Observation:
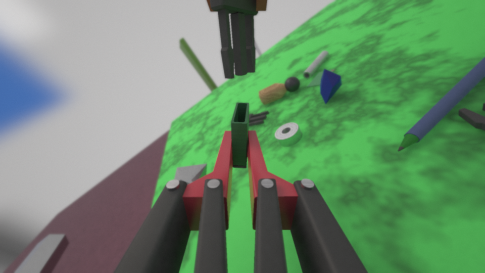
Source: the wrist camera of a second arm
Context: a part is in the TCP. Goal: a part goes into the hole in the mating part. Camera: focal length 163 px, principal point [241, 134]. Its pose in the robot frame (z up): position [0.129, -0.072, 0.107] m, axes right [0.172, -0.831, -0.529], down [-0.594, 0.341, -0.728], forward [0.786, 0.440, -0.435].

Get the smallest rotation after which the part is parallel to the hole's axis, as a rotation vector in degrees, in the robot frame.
[4, -3, -2]
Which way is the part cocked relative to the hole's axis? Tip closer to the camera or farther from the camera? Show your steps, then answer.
If it were straight, the part would be seen about 78° from end-on
It's seen about 82° from end-on
Its back end leans 82 - 78 = 4° farther from the camera, so its tip points closer to the camera
Answer: closer
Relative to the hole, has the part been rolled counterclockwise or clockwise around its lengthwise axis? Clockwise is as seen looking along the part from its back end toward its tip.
clockwise
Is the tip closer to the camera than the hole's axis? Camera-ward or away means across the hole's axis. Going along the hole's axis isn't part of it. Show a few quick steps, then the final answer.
Tip at [241, 75], hole at [241, 111]
Gap along the axis ≈ 20.6 mm
Pushed straight in, it lands at [241, 108]
Its miss has a component of 3.2 px farther from the camera
Scale that way ≈ 0.63 px/mm
Offset = 3.2 / 0.63 = 5.1 mm
Answer: no
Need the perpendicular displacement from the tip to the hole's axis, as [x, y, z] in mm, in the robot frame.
[-5.1, -0.8, 0.1]
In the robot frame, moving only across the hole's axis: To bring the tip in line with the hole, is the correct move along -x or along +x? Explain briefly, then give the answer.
Move right ≈ -0.3 mm, along [0.18, -0.83, -0.53]
Move farther from the camera ≈ -5.1 mm, along [0.98, 0.20, 0.02]
x: -0.3 × 0.18 + -5.1 × 0.98 = -5.1 mm
Answer: -x
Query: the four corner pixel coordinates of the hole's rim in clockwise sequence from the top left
[238, 103], [247, 103], [244, 122], [233, 122]
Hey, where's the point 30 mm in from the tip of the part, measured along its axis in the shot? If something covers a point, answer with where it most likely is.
[237, 11]
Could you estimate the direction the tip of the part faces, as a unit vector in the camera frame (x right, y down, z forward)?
[0.07, 0.89, 0.46]
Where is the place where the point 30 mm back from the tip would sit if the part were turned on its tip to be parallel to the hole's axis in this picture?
[240, 10]
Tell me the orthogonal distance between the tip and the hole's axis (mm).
5.1 mm
